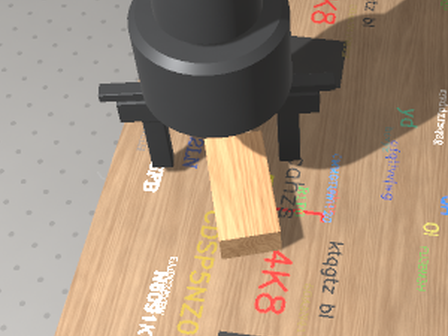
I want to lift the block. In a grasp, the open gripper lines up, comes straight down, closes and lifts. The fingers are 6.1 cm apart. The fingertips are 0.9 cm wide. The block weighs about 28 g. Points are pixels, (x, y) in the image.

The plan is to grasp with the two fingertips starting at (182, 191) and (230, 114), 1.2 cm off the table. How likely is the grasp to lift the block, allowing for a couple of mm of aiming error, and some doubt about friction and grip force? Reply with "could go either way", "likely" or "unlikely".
unlikely
